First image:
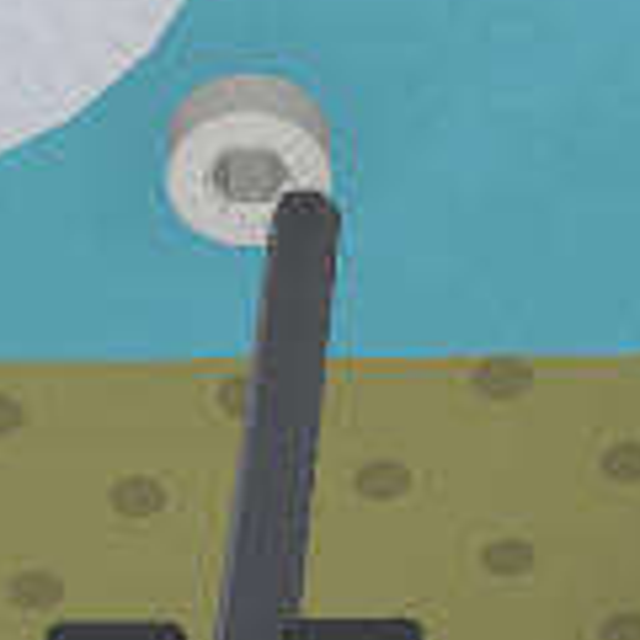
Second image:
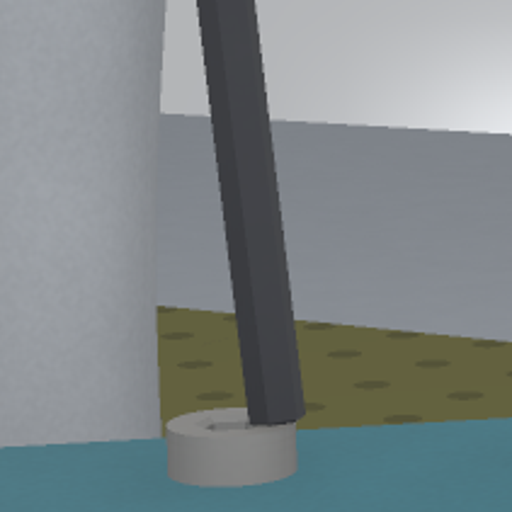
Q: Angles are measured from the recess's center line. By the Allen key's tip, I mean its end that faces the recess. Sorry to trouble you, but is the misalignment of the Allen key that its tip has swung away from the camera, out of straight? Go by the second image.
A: No

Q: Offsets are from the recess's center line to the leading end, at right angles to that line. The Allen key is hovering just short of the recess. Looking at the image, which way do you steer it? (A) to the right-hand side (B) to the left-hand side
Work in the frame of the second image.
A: B

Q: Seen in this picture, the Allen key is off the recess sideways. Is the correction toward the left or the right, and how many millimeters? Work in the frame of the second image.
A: Toward the left, 3.8 mm

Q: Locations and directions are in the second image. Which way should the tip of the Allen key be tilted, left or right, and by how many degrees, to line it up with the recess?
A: Left, 5 degrees

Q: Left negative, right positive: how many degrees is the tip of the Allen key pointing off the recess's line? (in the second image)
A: 5°

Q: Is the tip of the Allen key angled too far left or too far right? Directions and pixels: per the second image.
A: Too far right

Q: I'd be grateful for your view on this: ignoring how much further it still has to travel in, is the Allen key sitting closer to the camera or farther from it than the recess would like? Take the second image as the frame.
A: closer
